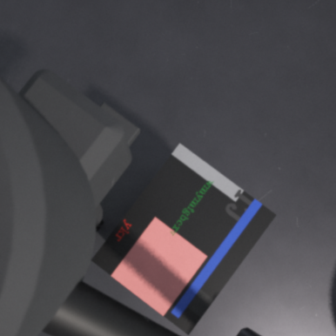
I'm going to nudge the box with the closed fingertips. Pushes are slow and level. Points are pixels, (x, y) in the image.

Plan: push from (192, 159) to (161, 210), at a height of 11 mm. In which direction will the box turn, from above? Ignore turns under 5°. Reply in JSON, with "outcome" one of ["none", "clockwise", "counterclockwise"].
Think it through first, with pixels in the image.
In the image, it goes mostly down.
The center of mass is at (177, 235). Projected to the push's height, it's at (173, 234).
The push's line passes left of the center of mass.
Pushing down, left of the center of mass, turns it counterclockwise.
Answer: {"outcome": "counterclockwise"}
